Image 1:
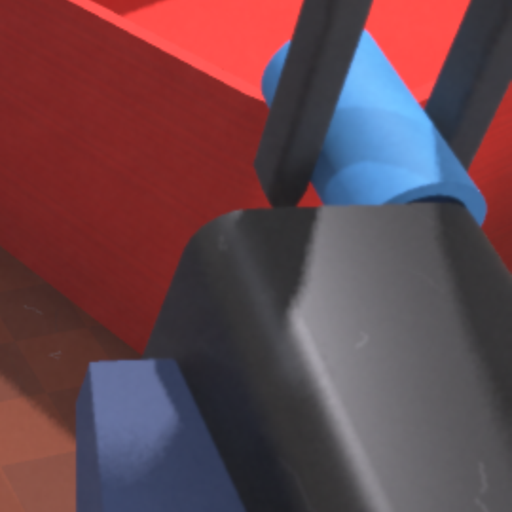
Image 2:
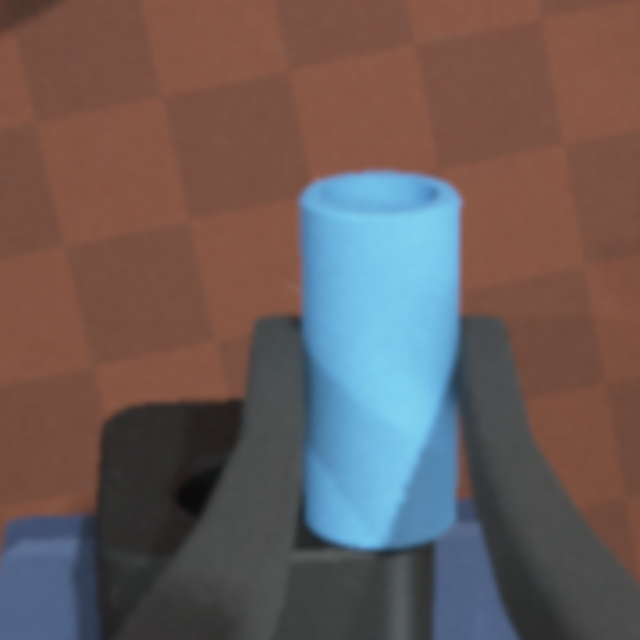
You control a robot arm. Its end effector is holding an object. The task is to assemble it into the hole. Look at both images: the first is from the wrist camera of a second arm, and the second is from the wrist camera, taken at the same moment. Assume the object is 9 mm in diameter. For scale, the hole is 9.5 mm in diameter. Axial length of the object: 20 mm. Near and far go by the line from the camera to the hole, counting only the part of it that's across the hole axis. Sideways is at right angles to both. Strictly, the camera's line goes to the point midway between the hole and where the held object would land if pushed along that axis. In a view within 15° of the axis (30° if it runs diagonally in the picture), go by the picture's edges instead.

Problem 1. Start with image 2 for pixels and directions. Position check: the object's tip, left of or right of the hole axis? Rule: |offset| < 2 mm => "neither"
right

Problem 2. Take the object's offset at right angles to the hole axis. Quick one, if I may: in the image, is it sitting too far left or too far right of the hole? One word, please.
right

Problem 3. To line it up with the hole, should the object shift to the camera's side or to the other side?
the other side

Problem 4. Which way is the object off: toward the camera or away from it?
Toward the camera, 5.0 mm.
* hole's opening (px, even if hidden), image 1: (291, 292)
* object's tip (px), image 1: (417, 230)
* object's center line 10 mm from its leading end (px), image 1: (363, 143)
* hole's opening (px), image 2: (252, 485)
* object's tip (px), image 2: (380, 513)
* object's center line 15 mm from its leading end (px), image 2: (380, 276)
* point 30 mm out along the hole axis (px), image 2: (245, 12)
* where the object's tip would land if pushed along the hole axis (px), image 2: (380, 522)
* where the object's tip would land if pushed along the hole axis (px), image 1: (421, 235)

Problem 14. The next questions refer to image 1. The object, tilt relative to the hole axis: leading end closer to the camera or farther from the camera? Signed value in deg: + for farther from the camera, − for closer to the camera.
-0.5
